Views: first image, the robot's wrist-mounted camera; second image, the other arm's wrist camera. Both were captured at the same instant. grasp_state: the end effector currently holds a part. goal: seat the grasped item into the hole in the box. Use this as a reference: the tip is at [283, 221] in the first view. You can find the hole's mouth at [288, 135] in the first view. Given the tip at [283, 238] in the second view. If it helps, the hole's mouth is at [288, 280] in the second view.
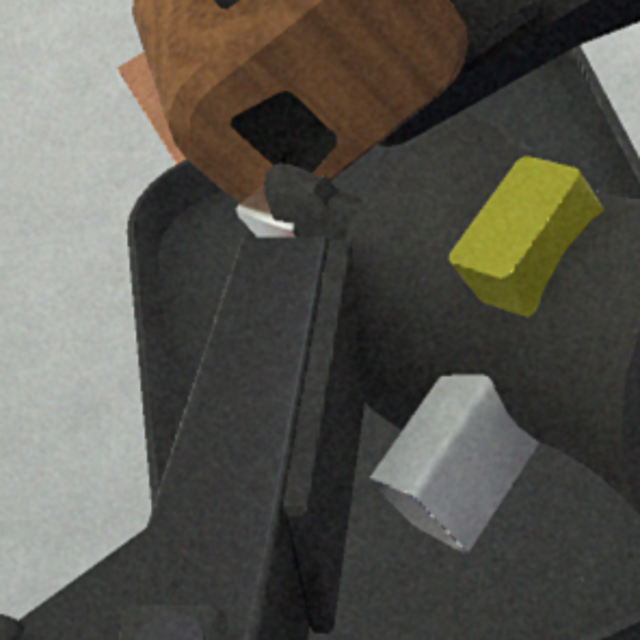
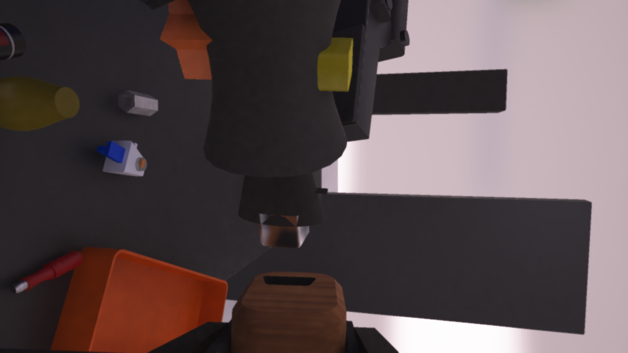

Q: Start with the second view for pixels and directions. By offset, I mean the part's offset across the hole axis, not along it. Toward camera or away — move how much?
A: 5 mm toward the camera.
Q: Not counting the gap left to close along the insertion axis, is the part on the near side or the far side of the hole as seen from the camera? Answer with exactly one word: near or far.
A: far
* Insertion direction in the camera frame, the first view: [-0.39, -0.50, 0.77]
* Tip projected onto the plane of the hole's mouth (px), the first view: [264, 173]
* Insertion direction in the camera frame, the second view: [-0.03, 1.00, 0.02]
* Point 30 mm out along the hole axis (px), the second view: [292, 153]
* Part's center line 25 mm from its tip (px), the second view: [276, 148]
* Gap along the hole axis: 0.9 cm
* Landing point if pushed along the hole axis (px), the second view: [281, 274]
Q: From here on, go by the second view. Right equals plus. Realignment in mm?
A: 2 mm
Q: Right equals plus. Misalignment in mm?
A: -2 mm
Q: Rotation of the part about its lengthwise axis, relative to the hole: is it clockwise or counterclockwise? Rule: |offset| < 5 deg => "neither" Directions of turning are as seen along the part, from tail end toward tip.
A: Clockwise
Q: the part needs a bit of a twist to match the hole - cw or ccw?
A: ccw
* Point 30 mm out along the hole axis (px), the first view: [362, 303]
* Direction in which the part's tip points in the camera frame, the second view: [0.01, 0.85, 0.53]
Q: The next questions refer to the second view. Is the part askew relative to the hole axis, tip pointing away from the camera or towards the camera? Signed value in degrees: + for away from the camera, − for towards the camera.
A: +30
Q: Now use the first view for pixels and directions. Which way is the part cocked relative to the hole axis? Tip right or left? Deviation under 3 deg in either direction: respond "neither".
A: Left
